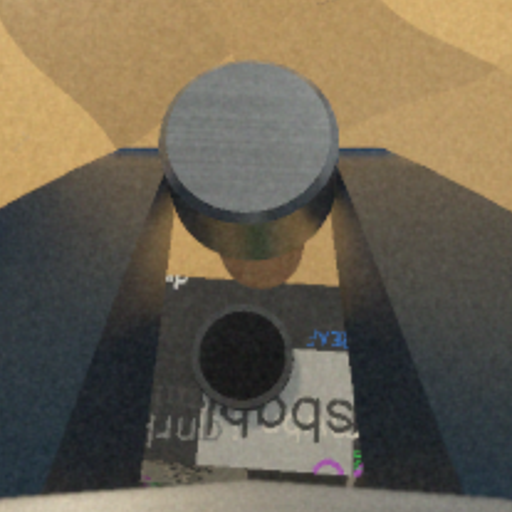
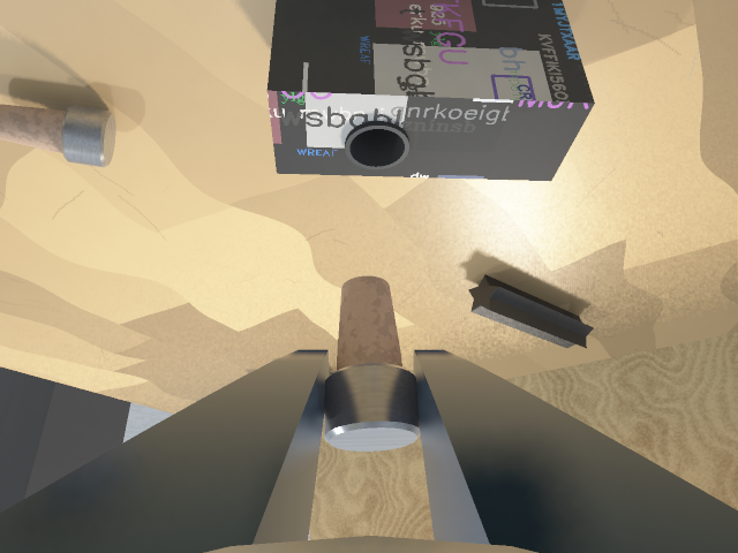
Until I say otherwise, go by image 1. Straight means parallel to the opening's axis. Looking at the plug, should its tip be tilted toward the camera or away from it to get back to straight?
toward
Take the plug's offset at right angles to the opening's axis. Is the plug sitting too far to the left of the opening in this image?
No
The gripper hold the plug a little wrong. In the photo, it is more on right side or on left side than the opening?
Right side
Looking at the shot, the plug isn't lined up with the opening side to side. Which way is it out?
Right
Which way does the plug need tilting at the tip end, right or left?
Left
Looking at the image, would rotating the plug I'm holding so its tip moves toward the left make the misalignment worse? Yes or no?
No
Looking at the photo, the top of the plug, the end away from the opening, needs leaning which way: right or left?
right
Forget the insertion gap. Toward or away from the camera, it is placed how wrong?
Too far away from the camera
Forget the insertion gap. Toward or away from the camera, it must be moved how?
Toward the camera
